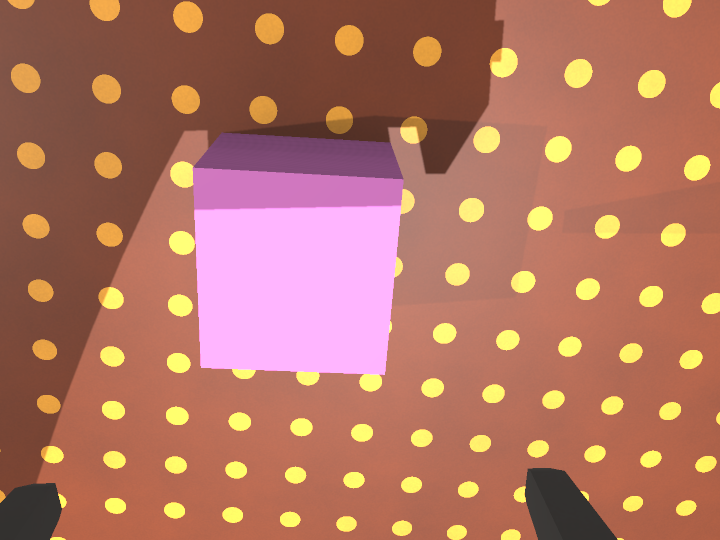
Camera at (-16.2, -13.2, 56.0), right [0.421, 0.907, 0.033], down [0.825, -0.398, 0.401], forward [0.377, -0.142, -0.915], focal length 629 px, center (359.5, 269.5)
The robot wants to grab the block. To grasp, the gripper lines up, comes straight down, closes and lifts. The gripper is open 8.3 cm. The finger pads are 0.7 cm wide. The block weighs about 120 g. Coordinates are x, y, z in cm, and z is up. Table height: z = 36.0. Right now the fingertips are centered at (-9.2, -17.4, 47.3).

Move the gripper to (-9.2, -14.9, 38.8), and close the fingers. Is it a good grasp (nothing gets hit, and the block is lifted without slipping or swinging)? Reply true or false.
false

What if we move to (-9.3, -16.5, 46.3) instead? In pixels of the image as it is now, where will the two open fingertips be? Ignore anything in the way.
(117, 439) and (553, 427)

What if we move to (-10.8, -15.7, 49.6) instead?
(24, 499) and (654, 479)
